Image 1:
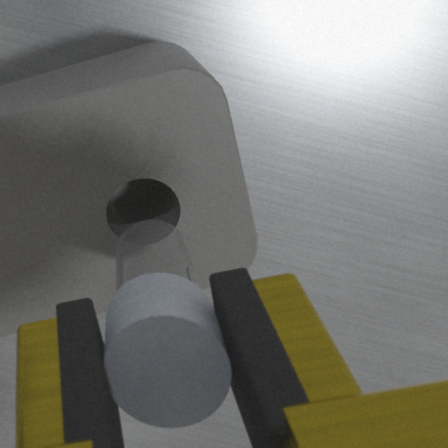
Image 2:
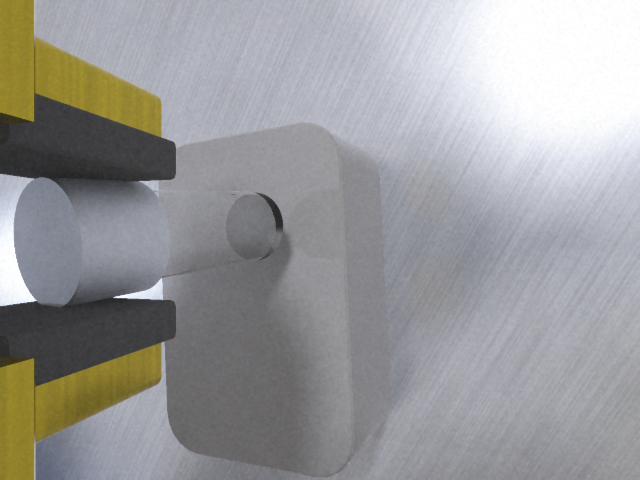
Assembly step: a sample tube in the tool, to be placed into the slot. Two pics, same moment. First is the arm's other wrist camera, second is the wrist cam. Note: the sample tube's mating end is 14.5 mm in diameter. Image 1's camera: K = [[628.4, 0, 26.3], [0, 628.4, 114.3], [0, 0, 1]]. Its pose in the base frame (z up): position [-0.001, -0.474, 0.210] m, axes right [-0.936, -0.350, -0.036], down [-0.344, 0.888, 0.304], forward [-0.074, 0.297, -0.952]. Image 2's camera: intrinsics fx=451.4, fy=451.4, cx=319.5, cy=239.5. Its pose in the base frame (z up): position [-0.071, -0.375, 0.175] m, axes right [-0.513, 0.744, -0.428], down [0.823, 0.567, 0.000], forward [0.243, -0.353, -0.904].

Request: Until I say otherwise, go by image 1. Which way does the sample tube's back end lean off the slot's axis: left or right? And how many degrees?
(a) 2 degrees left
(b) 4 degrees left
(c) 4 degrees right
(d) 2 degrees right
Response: b

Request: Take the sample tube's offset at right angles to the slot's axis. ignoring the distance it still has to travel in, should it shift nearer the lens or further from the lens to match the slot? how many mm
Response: nearer the lens, 4.8 mm

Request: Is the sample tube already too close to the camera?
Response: No

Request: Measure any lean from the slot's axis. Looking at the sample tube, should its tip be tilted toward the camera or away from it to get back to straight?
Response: toward

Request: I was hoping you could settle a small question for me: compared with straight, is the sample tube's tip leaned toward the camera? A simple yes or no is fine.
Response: No
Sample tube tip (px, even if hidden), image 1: (152, 251)
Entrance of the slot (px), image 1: (143, 212)
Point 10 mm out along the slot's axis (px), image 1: (150, 235)
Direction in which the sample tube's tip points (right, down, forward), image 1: [0.15, -0.20, 0.97]
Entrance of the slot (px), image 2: (253, 226)
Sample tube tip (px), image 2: (250, 226)
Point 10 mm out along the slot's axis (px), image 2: (226, 225)
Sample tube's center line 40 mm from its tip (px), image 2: (51, 243)
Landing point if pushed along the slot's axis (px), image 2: (271, 227)
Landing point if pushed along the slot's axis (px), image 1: (146, 232)

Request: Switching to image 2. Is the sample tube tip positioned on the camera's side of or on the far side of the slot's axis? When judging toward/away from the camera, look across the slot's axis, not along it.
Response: Camera's side

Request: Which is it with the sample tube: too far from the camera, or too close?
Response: Too close to the camera, 4.8 mm.

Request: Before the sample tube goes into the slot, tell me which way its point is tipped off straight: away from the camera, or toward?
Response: Toward

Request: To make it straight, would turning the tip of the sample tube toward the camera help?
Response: No

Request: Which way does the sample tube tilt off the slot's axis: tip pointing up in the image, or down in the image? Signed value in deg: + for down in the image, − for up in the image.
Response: -5

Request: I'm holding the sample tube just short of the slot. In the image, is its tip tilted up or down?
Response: Up
